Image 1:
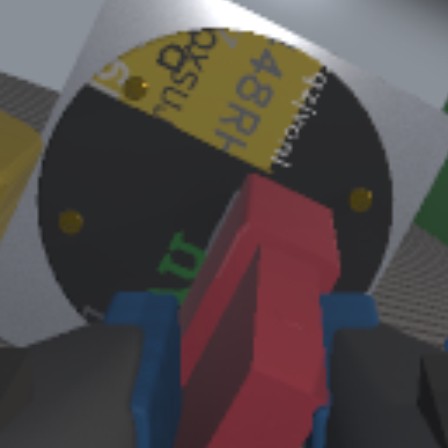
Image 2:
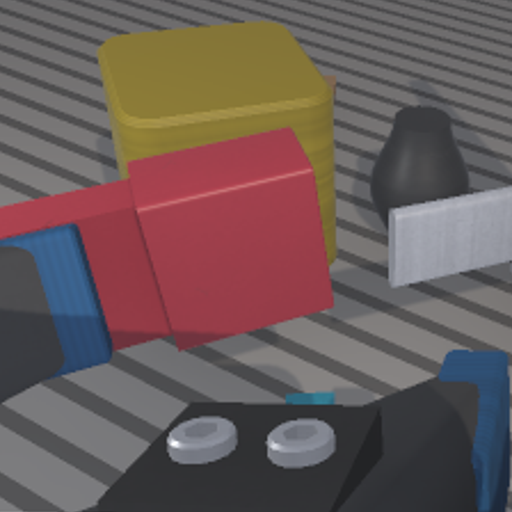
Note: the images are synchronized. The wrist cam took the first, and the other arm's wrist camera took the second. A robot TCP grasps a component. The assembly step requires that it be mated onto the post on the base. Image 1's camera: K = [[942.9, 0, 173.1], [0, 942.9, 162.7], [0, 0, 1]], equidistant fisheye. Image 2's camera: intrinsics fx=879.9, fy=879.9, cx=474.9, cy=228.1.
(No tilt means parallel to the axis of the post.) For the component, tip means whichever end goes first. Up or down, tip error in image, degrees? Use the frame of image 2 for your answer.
Up 3°

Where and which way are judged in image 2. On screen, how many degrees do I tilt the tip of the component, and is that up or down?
3°, down

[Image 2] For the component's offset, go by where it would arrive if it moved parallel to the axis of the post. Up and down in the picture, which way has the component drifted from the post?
Up

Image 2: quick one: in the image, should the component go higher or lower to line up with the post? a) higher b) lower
b

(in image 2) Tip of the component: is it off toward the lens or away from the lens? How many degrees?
Toward the lens, 4°

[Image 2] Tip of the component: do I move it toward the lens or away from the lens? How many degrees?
Away from the lens, 4°

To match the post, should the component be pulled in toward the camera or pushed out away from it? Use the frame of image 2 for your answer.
Pushed out
